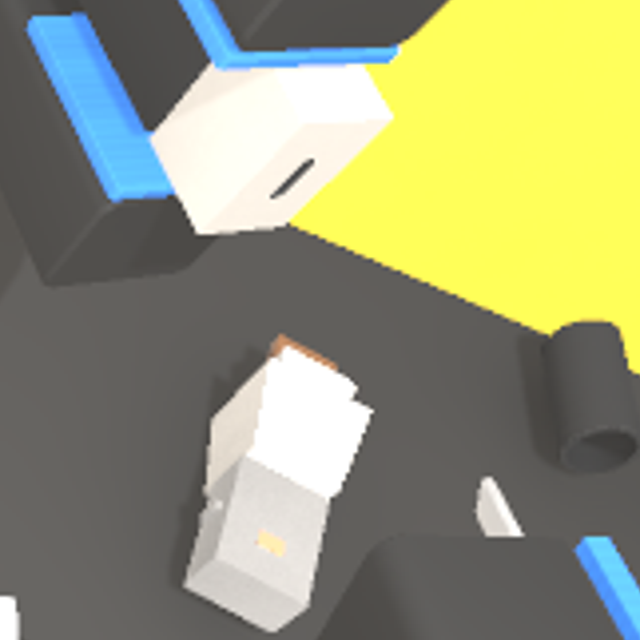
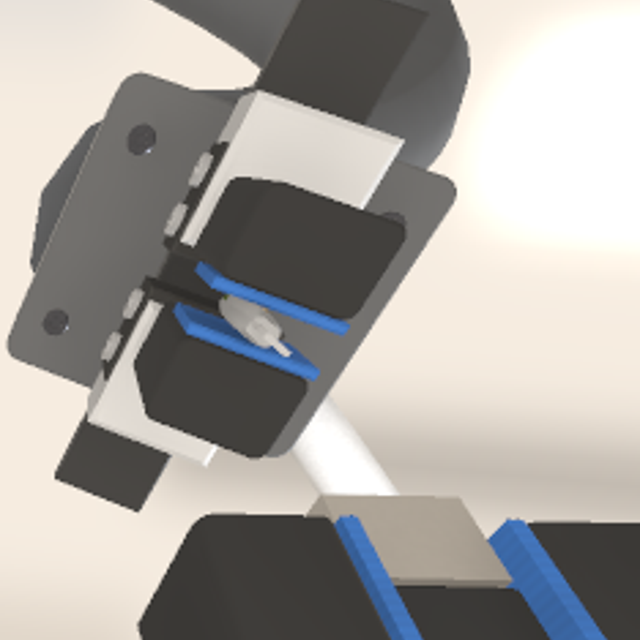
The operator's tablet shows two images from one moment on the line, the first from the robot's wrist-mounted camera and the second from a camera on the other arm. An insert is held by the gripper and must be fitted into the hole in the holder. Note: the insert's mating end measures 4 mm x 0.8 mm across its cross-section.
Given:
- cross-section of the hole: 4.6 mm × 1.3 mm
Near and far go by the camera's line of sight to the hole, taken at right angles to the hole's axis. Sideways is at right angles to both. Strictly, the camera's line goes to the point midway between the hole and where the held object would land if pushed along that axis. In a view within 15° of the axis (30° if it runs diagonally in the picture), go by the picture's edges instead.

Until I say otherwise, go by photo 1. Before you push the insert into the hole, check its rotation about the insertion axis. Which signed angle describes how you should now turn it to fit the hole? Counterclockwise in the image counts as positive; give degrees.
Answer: -32°

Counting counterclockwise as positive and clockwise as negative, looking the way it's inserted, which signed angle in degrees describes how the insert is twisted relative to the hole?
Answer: 32°

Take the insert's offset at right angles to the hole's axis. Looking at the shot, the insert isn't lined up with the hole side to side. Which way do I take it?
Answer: Left

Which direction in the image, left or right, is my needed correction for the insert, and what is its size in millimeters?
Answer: Left, 1.1 mm

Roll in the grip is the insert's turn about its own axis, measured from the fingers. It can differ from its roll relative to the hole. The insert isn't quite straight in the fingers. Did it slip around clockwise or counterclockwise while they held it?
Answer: It slipped around counterclockwise, 19 degrees.

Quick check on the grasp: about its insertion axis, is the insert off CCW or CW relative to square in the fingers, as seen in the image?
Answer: CCW

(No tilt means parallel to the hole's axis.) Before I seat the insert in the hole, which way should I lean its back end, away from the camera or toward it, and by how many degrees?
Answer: Away from the camera, by 29 degrees.

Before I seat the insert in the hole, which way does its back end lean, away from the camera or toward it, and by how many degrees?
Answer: Toward the camera, by 29 degrees.

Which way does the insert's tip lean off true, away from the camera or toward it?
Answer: Away

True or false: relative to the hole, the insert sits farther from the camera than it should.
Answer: False

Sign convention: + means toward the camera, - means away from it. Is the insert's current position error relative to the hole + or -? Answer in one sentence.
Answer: The error is +.
